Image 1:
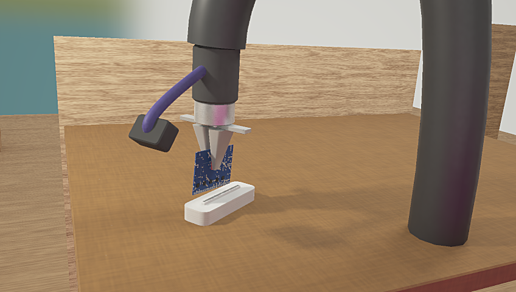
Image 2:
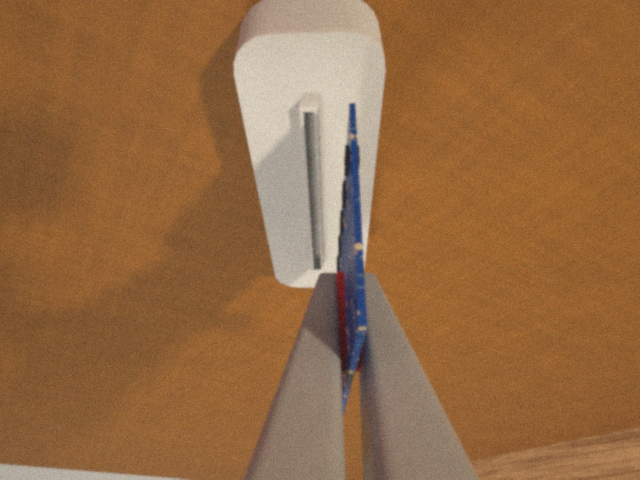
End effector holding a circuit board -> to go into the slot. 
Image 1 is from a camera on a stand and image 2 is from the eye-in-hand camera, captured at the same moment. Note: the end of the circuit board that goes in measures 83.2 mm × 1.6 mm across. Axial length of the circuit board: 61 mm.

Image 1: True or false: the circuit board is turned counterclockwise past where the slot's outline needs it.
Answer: False
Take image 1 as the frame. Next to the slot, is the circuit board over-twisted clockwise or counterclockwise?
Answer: clockwise
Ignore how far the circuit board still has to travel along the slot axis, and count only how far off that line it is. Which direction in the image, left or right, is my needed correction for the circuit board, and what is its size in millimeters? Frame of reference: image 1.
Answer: Right, 14.8 mm
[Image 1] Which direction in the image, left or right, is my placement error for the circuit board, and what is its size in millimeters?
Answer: Left, 14.8 mm
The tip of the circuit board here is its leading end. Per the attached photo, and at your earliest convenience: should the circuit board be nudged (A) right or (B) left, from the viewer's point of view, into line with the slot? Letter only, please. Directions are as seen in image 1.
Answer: A
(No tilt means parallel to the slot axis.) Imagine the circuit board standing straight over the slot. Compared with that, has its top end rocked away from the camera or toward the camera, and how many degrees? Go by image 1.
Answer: Away from the camera, 3 degrees.
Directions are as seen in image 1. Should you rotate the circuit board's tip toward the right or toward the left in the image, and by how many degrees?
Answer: Toward the right, 3°
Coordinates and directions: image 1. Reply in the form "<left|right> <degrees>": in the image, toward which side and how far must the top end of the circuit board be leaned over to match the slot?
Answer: left 3
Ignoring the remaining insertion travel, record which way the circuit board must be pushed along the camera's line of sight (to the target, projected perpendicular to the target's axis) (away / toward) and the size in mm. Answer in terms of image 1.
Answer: Away, 2.0 mm
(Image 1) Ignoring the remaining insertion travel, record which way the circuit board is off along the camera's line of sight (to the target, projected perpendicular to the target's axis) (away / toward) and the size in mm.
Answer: Toward, 2.0 mm
